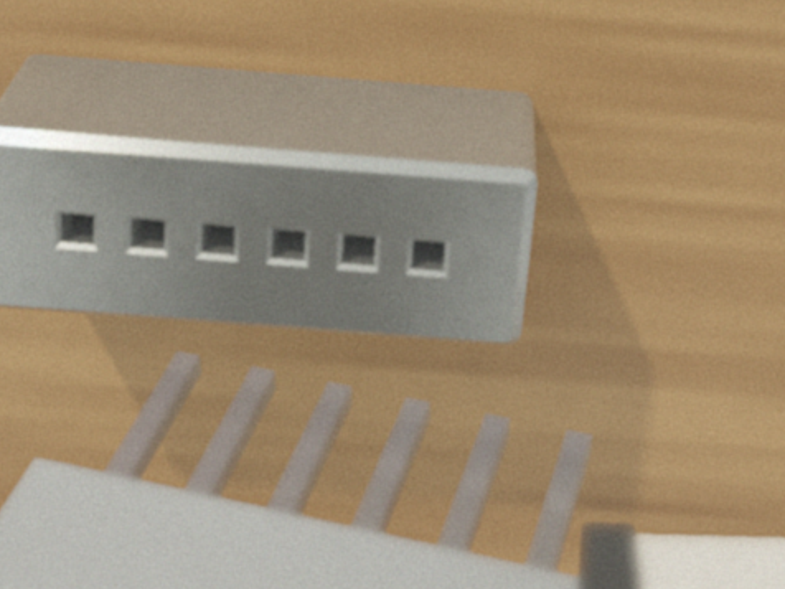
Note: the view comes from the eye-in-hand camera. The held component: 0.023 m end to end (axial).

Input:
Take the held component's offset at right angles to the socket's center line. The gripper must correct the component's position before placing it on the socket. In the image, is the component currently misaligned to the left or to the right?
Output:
To the right
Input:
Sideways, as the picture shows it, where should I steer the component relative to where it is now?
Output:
Further left
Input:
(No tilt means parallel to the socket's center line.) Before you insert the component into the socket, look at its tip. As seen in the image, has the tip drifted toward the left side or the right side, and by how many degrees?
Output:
The right side, 13 degrees
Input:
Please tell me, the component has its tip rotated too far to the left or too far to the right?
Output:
Too far to the right.
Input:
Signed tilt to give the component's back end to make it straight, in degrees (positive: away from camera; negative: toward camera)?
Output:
-14°
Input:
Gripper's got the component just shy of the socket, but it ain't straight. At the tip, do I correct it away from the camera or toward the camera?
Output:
Away
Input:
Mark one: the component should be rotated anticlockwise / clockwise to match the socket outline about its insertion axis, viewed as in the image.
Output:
clockwise
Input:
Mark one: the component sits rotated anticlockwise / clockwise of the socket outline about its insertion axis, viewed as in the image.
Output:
anticlockwise
